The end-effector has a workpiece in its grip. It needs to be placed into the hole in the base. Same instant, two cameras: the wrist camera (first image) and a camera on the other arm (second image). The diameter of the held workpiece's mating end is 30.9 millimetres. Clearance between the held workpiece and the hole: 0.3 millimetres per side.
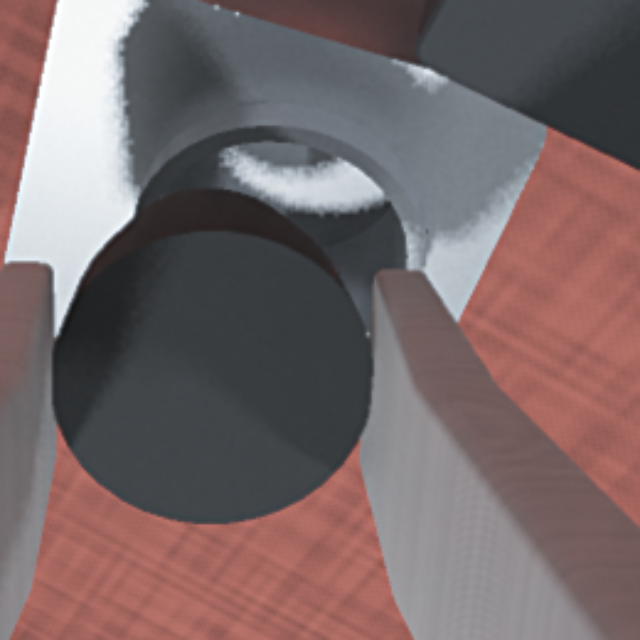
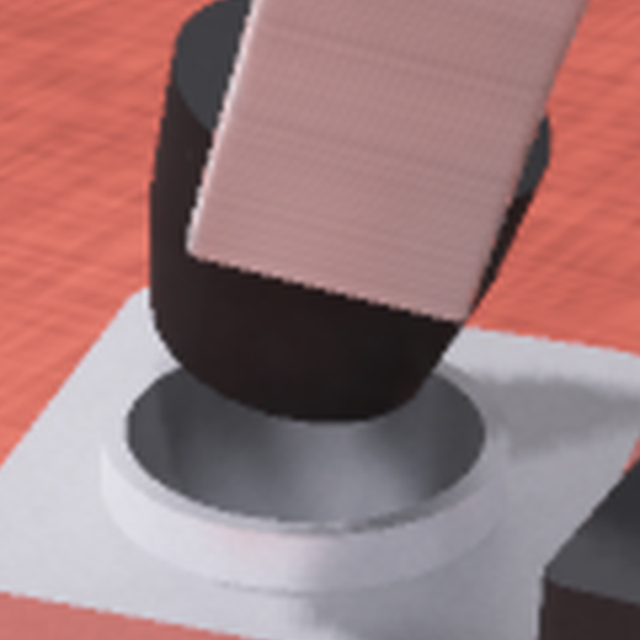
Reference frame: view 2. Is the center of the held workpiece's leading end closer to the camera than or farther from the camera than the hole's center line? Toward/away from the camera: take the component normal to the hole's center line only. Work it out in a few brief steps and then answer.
View 2: leading end at [290, 329], hole at [304, 428]
View 1: leading end at [208, 290], hole at [275, 256]
Let g be the gap along the axis, d the offset away from view 2's camera, and s the offset to the right in view 2
s ≈ -1.4 mm
In view 2 it looks 8.6 mm out along the axis: 0.87 g + 0.5 d = 8.6
In view 1 it looks -7.2 mm across the axis (right is positive): -0.99 d - 0.13 s = -7.2
Solving: g = 5.6 mm, d = 7.5 mm
So: farther
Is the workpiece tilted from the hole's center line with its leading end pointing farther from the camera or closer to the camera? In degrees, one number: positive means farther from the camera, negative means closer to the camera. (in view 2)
9
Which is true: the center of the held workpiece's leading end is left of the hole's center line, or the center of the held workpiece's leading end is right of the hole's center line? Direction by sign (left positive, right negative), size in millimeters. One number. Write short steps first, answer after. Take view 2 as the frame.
Leading end at [290, 329], hole at [304, 428]
Gap along the axis ≈ 5.7 mm
Pushed straight in, it lands at [289, 386]
Its miss has a component of 15.7 px left
Scale that way ≈ 11.36 px/mm
Offset = 15.7 / 11.36 = 1.4 mm
So: 1.4
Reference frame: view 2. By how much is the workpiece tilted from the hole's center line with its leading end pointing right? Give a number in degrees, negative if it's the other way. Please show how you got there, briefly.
Leading end at [290, 329]
10 mm back along its center line: [319, 239]
If it were straight, that would be at [292, 227]
The difference has a component of 26.6 px right
At about 11.6 px/mm, that's 26.6 / 11.6 = 2.3 mm
Its tail end leans asin(2.3 / 10) = 13° that way, so its leading end points left
So: -13
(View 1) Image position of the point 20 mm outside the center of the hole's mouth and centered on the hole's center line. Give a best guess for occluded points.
[258, 360]
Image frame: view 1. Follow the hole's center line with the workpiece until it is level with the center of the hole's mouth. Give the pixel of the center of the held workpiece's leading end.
[214, 263]
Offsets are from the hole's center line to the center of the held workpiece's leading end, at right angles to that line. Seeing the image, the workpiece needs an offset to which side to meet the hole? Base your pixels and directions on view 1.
The right
